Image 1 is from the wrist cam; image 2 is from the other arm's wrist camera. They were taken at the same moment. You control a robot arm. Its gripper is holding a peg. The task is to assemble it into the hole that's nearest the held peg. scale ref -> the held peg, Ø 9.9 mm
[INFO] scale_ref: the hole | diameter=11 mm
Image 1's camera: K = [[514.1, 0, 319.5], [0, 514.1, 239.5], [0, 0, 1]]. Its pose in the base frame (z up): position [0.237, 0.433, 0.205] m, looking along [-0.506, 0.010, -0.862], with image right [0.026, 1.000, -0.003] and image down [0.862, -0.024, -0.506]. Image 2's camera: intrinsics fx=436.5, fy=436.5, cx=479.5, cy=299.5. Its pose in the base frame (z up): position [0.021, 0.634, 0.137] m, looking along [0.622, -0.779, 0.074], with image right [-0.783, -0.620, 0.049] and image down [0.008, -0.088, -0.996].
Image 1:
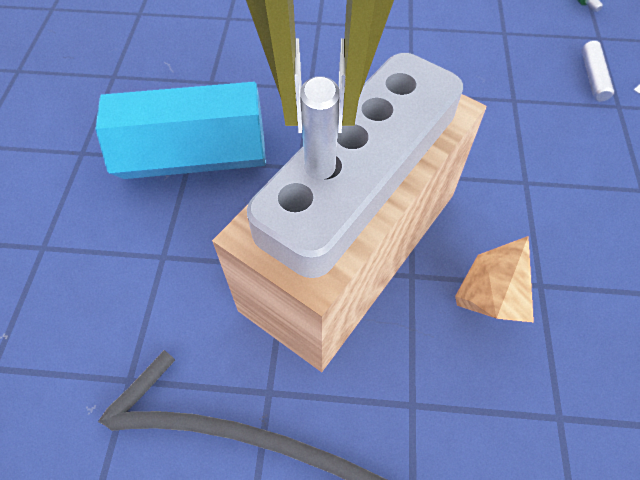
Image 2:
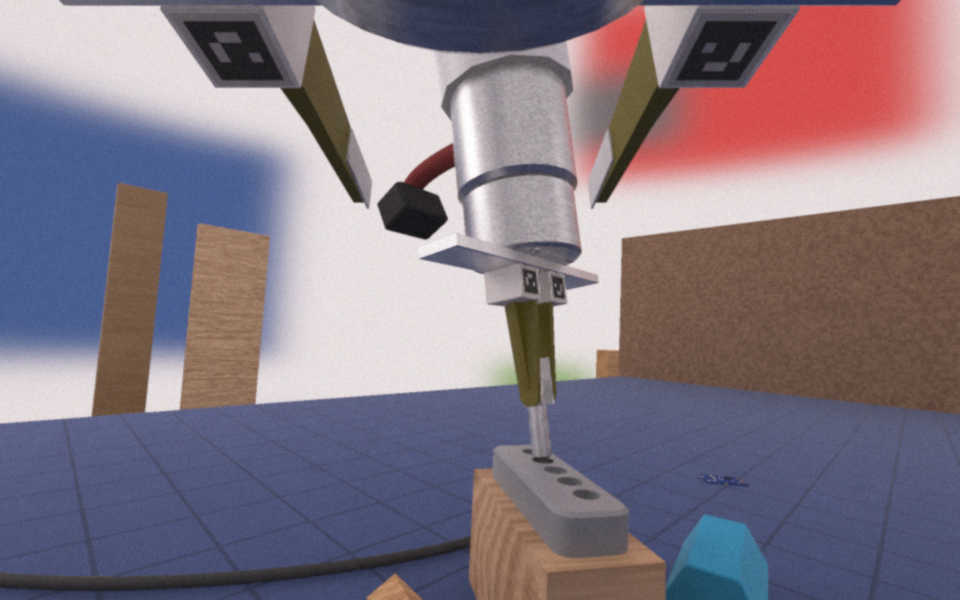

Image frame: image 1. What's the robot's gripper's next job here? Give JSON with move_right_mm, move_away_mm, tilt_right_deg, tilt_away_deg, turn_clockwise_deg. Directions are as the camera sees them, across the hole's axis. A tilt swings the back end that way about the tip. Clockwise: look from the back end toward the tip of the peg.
{"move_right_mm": 1.6, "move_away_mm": 1.4, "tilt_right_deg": 0, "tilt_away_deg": 10, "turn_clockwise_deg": 0}
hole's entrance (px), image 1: (324, 165)
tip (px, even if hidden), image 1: (320, 167)
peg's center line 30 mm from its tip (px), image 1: (320, 112)
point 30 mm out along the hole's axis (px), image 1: (325, 95)
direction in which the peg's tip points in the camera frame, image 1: [0.00, 0.35, 0.94]
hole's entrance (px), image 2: (542, 460)
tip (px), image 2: (542, 457)
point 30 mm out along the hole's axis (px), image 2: (545, 399)
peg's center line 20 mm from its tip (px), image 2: (538, 416)
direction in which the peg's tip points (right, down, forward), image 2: [0.08, 0.98, -0.18]
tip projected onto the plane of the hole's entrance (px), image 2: (542, 459)
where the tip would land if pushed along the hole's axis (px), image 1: (320, 169)
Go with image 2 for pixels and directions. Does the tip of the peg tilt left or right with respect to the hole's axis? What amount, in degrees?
right, 8 degrees
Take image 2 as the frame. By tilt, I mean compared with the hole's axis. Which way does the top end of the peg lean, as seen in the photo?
Left
